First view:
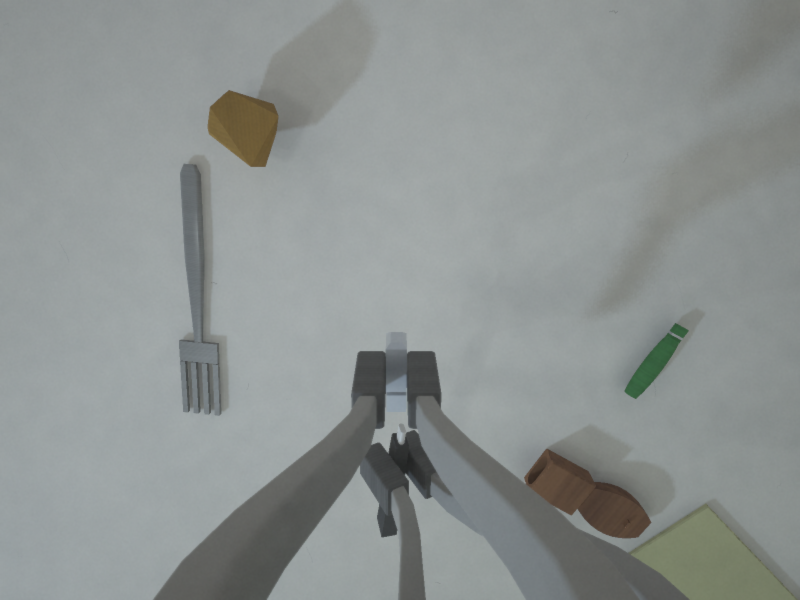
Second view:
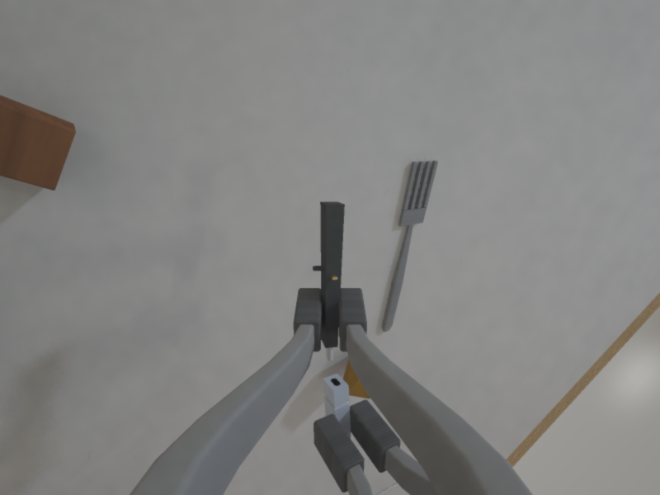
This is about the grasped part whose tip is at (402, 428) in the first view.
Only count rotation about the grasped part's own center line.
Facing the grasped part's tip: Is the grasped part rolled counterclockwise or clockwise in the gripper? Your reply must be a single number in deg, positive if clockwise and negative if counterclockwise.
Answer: +14
